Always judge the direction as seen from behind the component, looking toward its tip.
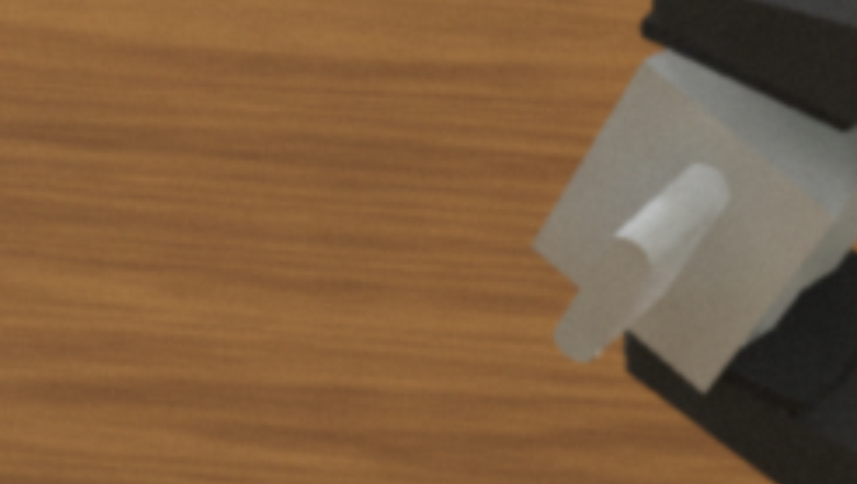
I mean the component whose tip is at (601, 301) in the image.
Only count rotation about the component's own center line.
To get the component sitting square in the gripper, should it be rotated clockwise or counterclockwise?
clockwise
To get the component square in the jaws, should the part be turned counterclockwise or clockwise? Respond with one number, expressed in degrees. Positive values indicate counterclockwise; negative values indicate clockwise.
-20
